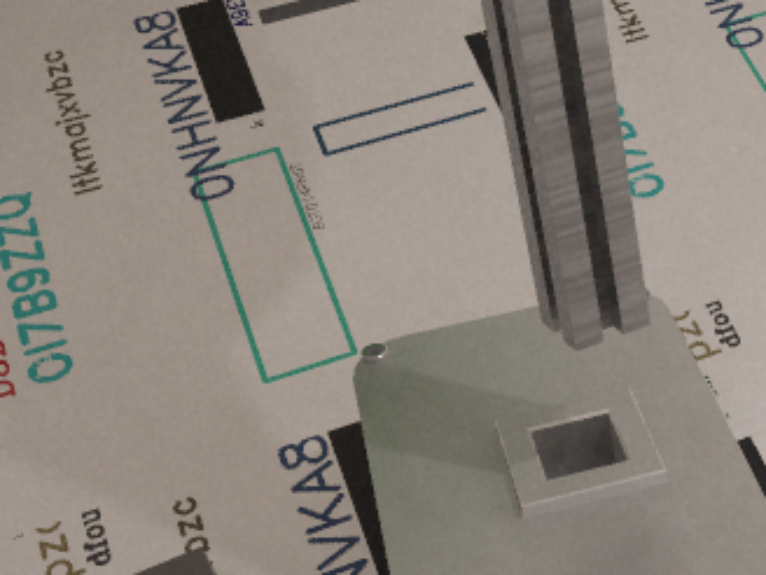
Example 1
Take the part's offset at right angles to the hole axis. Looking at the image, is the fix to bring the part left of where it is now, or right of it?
The fix is to bring it left.
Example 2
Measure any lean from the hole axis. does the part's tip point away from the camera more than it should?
no
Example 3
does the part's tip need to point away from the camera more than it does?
yes
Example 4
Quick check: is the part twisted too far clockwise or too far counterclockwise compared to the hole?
counterclockwise
